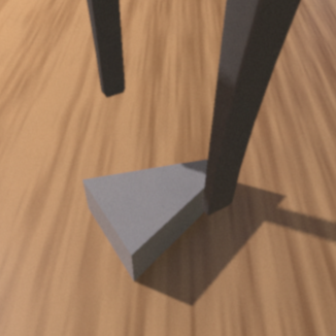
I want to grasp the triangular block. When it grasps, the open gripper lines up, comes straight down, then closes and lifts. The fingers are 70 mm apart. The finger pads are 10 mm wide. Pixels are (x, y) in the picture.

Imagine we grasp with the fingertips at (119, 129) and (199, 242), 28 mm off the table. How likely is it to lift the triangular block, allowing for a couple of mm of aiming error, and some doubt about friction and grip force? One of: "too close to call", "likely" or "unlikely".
unlikely
